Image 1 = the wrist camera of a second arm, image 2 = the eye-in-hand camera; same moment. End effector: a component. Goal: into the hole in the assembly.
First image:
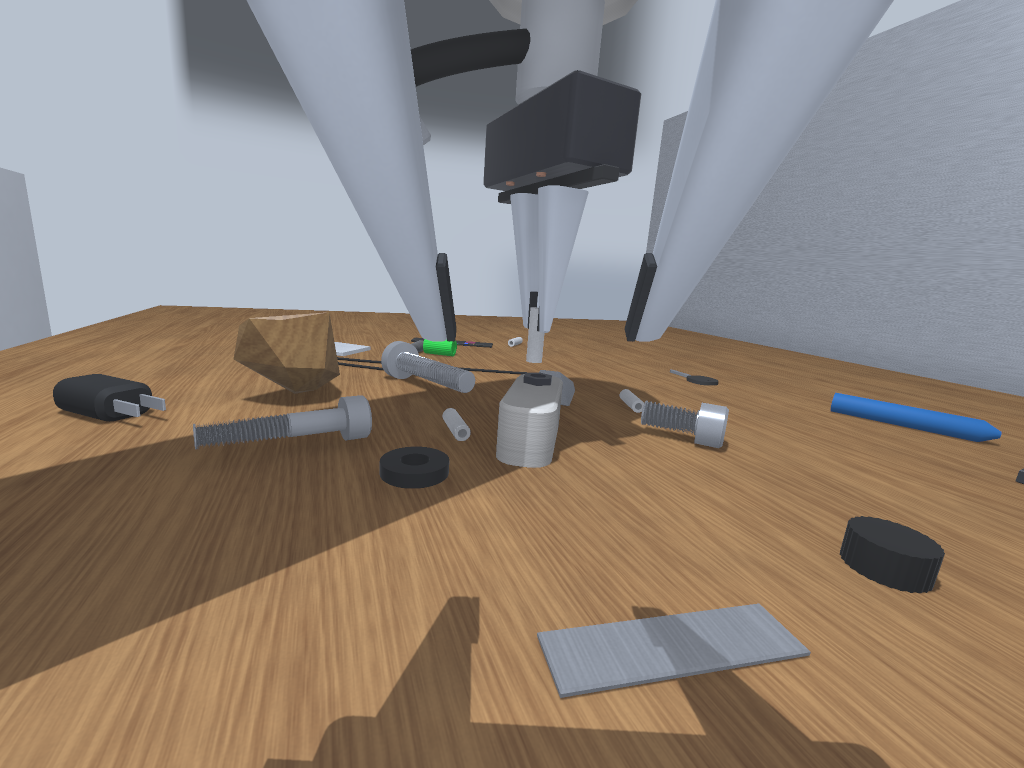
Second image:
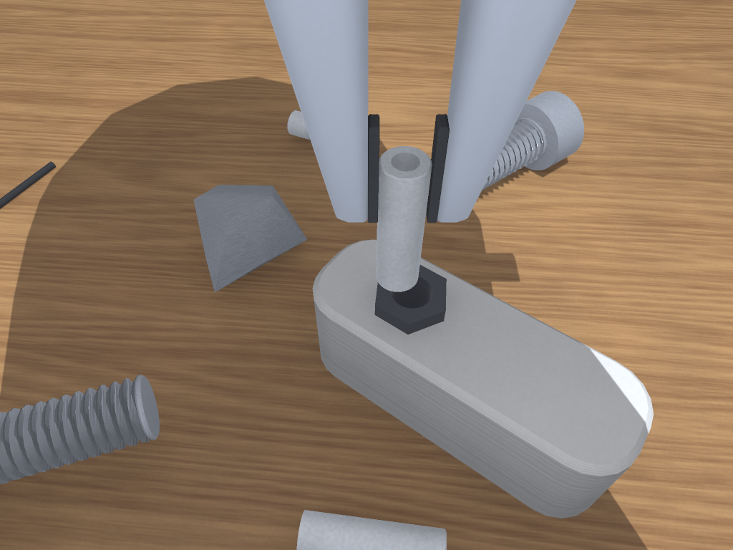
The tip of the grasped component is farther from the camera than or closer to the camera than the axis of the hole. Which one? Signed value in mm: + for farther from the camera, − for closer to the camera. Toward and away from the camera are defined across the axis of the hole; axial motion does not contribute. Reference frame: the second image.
-1.9
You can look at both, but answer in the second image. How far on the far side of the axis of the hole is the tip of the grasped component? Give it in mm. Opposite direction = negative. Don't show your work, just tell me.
-1.9
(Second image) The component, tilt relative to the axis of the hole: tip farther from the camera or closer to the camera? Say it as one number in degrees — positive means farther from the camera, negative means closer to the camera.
0
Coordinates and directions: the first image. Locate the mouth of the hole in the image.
x=538, y=375
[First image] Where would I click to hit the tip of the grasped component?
x=534, y=361
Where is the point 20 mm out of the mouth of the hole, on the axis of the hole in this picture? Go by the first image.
x=541, y=342
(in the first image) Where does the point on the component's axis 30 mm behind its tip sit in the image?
x=538, y=310
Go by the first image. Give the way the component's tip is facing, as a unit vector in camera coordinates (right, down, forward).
[-0.07, 0.97, 0.24]
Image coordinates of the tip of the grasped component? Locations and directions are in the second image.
x=397, y=275
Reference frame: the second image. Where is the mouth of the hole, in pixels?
x=411, y=291
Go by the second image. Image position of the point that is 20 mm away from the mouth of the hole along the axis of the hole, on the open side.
x=417, y=231
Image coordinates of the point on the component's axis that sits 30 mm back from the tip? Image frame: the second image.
x=405, y=168
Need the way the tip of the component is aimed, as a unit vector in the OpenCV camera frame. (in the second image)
[0.00, 0.63, 0.78]
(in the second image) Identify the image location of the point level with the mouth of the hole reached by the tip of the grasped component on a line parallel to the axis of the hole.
x=395, y=296
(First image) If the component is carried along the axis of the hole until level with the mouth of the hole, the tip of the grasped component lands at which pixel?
x=532, y=374
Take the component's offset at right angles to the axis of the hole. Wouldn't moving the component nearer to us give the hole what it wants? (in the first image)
Yes
